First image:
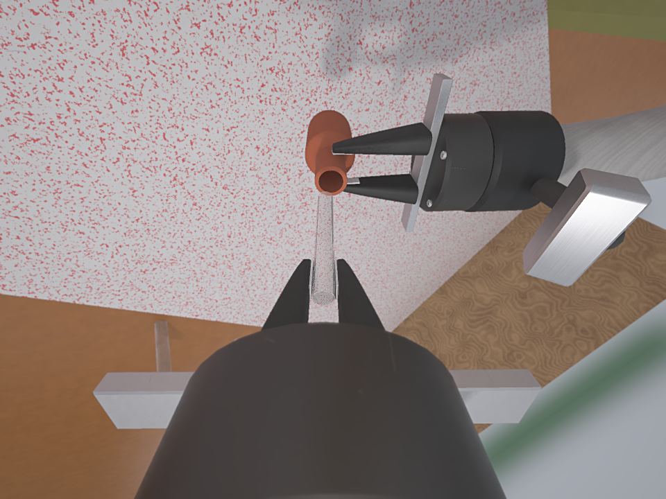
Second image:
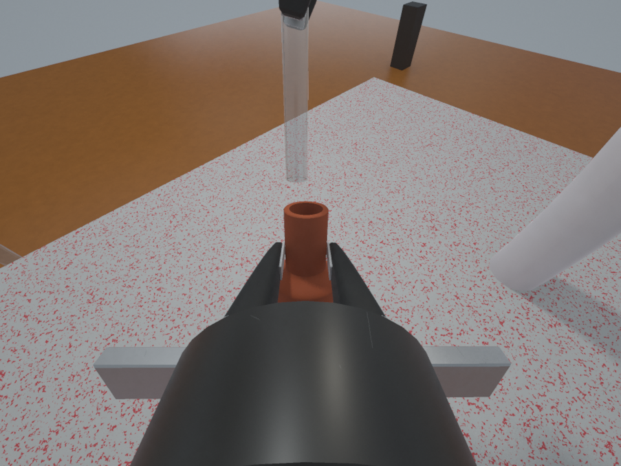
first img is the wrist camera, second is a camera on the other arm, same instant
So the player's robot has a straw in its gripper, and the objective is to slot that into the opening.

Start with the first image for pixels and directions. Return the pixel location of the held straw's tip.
[325, 198]
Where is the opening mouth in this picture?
[330, 181]
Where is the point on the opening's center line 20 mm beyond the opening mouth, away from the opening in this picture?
[331, 198]
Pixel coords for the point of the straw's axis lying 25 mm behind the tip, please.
[324, 223]
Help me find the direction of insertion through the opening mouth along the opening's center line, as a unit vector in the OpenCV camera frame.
[-0.02, -0.67, 0.74]
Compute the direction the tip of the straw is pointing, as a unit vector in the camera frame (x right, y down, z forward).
[-0.01, -0.68, 0.74]
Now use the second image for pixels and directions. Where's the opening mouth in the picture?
[306, 208]
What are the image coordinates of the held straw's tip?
[296, 179]
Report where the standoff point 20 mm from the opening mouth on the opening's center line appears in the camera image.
[306, 164]
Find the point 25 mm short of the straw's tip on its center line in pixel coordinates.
[296, 119]
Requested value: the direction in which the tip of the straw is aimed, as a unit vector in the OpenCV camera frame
[-0.01, 0.90, 0.44]
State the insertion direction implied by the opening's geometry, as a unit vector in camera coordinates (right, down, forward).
[-0.01, 0.89, 0.45]
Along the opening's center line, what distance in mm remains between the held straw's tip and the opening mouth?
12.5 mm
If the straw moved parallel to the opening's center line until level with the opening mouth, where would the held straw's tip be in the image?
[297, 205]
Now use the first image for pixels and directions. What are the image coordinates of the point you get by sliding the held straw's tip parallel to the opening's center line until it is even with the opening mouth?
[325, 187]
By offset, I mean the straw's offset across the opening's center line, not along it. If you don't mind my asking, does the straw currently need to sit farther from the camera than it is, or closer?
closer
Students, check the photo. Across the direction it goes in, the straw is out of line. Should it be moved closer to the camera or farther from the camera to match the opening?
Closer
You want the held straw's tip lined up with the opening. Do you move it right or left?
right
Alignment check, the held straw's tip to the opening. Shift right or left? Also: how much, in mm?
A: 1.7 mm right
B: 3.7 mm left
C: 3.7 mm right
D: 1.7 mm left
C
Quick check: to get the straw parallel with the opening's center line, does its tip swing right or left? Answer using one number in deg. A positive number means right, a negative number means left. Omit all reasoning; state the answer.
-1
